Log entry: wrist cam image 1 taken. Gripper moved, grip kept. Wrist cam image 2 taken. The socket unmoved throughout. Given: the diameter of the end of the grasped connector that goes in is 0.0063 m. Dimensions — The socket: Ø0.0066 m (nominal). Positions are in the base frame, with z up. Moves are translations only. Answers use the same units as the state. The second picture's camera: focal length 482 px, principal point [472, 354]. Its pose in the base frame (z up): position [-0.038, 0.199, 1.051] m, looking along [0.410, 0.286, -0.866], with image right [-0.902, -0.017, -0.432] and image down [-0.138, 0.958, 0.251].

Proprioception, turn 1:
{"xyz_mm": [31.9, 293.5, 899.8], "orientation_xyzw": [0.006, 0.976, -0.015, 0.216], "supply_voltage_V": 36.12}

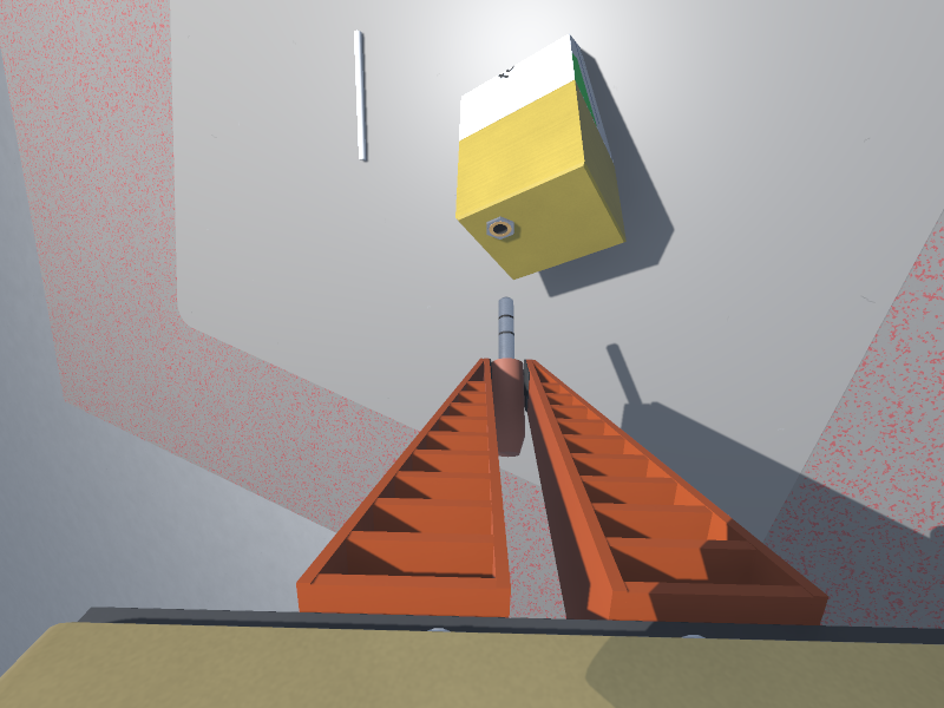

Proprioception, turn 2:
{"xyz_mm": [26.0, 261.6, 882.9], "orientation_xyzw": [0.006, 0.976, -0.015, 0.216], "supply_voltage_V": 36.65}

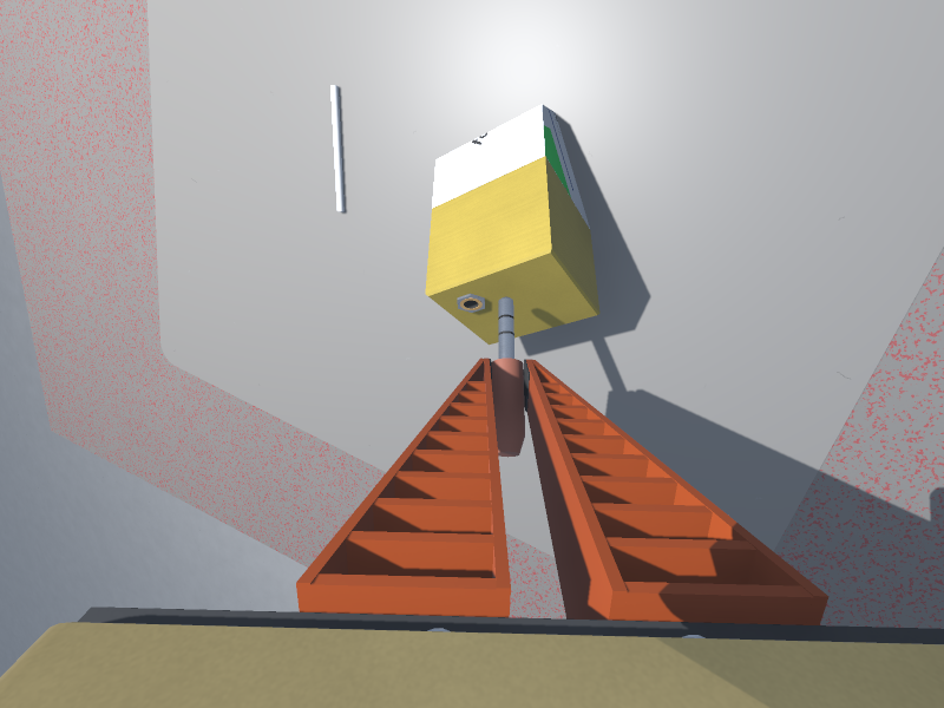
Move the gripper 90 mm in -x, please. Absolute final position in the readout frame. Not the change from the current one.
[-64.0, 261.6, 882.9]
